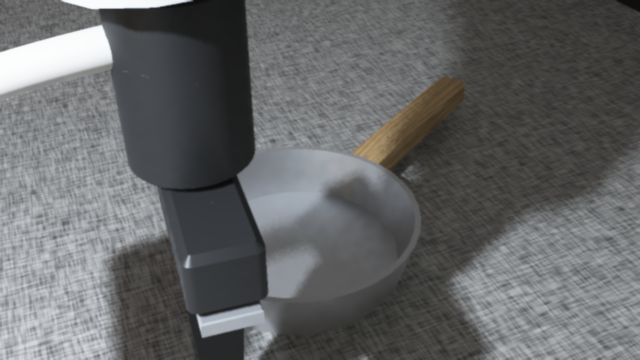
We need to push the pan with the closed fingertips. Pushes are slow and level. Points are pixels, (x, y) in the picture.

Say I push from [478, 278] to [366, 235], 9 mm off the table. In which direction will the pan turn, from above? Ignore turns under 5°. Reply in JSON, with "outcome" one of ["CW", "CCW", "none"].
{"outcome": "CCW"}
